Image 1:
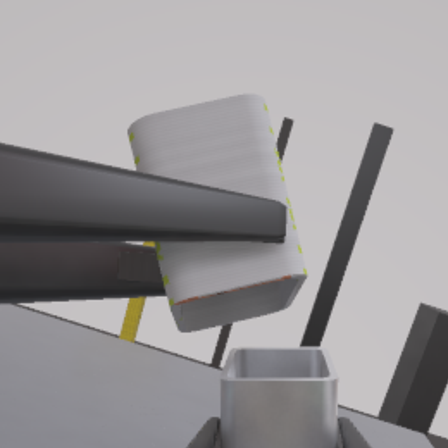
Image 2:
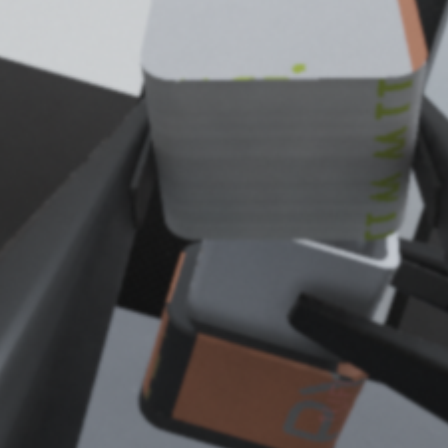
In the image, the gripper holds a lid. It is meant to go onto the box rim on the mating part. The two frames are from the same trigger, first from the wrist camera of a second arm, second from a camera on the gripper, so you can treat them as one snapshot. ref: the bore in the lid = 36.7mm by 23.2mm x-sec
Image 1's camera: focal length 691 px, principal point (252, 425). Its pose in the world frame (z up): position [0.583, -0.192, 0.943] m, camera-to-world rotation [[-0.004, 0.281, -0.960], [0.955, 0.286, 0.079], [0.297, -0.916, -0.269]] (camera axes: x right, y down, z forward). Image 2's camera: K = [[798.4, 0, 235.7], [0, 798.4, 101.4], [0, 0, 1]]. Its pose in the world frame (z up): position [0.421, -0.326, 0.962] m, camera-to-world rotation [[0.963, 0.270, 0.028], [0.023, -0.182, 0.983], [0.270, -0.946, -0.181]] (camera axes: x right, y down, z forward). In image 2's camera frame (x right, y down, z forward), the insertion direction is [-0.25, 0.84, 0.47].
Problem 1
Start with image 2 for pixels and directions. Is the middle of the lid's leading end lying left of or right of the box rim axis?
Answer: left

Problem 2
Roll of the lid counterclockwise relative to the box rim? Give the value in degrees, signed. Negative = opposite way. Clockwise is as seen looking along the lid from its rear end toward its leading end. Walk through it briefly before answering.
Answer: Across its leading end, its midline runs from (169, 182) to (399, 180)
Matched to the box rim, that would run from (172, 171) to (400, 191)
So it's rolled about 7° counterclockwise
Final answer: 7

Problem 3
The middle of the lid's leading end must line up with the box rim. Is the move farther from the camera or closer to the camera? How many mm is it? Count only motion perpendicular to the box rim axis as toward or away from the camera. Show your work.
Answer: Image 2: leading end at (283, 181), box rim at (309, 209)
Image 1: leading end at (237, 307), box rim at (278, 362)
Let g be the gap along the axis, d the offset away from image 2's camera, and s the offset to the right in image 2
s ≈ -6.2 mm
In image 2 it looks 3.0 mm out along the axis: 0.83 g + 0.56 d + 0.01 s = 3.0
In image 1 it looks -8.7 mm across the axis (right is positive): 0.99 d - 0.13 s = -8.7
Solving: g = 10.2 mm, d = -9.6 mm
Final answer: 9.6 mm farther

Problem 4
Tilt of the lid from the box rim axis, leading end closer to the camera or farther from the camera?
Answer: farther

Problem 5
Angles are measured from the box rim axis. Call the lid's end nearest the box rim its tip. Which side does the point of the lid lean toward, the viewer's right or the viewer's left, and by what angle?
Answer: The viewer's right, 13°

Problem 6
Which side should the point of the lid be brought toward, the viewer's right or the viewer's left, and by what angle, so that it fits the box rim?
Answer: The viewer's left, 13°
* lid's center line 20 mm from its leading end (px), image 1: (214, 214)
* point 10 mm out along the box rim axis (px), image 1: (278, 312)
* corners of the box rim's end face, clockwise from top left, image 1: (231, 347), (326, 347), (339, 380), (218, 380)
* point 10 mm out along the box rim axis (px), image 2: (325, 167)
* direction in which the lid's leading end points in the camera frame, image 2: [0.05, 0.76, 0.65]
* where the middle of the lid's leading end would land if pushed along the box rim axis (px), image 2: (267, 225)
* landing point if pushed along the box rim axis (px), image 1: (237, 355)

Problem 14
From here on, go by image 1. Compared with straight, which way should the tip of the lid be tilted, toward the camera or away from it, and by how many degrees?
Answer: Away from the camera, 16°

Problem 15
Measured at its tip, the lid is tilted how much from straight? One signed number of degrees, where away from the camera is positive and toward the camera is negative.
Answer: -16°
